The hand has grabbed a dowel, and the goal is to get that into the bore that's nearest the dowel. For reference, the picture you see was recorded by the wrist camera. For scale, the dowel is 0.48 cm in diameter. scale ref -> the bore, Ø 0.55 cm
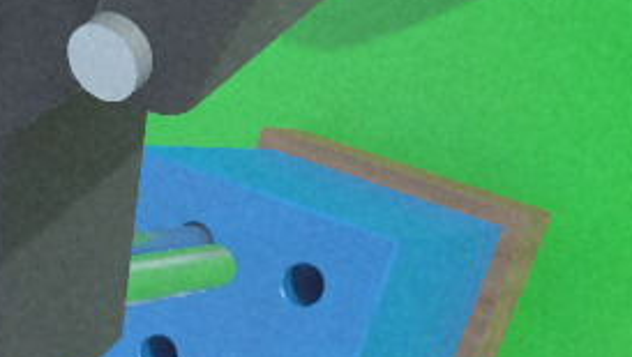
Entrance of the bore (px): (302, 285)
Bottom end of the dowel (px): (217, 266)
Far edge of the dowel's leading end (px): (198, 269)
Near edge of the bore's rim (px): (323, 282)
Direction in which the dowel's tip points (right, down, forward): [0.66, -0.15, 0.73]
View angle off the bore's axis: 21.6°
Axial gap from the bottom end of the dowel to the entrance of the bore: 31 mm
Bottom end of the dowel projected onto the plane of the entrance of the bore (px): (324, 251)
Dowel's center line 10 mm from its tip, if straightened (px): (174, 271)

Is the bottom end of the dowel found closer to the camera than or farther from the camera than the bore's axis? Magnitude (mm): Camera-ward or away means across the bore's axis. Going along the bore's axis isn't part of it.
Closer, 3 mm

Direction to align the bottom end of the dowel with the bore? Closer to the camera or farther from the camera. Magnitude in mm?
Farther, 3 mm

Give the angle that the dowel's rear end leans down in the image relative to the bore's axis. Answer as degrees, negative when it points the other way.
1.0

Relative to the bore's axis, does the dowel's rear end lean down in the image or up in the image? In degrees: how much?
Down, 1.0°

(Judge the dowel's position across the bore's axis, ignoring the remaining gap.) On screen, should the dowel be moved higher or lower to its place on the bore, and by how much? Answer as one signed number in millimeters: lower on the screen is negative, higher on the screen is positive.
-4 mm

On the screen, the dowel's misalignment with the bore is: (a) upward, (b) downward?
(a) upward

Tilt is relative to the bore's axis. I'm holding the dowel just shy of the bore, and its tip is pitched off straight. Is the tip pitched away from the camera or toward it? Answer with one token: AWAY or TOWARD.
TOWARD
